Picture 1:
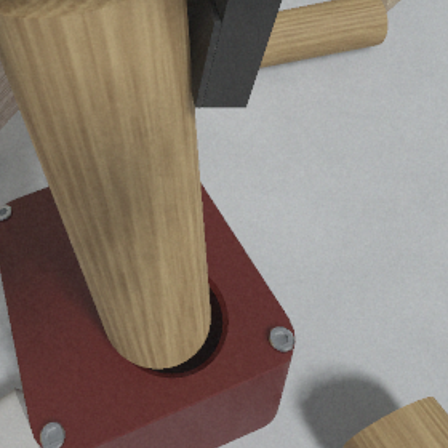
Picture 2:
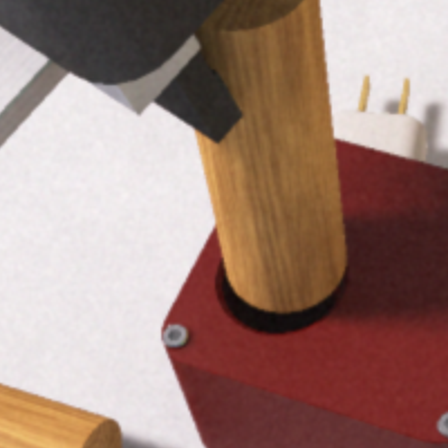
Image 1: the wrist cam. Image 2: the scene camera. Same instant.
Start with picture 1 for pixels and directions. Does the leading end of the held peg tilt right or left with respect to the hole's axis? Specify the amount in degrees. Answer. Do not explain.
Right, 0.7°

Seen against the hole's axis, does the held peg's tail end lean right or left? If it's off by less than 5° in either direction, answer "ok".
ok

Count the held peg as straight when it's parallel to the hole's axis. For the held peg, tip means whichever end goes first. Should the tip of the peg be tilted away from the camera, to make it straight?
Yes

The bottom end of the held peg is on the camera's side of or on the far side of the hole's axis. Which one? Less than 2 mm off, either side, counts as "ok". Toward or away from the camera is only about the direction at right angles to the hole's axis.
ok

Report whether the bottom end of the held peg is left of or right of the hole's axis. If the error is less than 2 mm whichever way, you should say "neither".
Left

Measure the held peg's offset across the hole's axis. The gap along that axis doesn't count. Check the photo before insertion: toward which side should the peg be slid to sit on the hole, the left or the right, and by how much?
The right, 3.2 mm
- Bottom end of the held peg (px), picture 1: (155, 311)
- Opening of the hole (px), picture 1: (167, 313)
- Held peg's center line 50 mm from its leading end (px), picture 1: (130, 204)
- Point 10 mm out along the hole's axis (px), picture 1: (164, 297)
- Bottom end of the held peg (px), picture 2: (286, 259)
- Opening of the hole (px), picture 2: (281, 277)
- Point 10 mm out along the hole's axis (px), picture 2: (276, 255)
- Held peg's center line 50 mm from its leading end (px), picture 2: (267, 143)
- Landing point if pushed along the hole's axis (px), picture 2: (288, 267)
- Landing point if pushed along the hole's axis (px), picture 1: (156, 316)
